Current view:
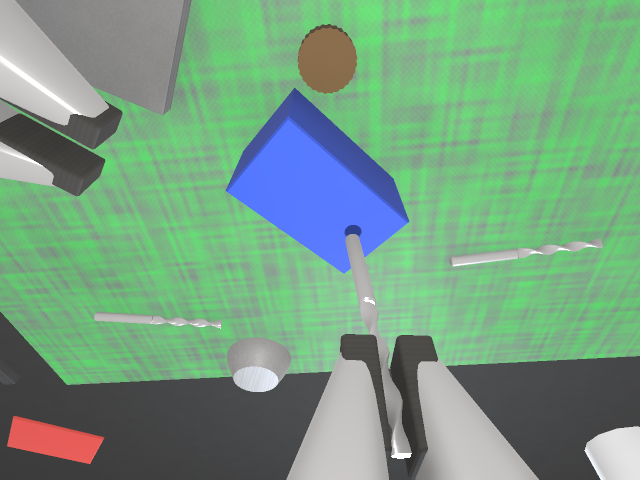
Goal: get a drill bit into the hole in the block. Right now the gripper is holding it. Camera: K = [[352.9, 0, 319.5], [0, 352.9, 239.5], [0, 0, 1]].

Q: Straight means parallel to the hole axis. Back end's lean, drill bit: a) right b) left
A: a
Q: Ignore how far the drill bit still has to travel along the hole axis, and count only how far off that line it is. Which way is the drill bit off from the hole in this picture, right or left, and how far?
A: Left, 0.7 mm
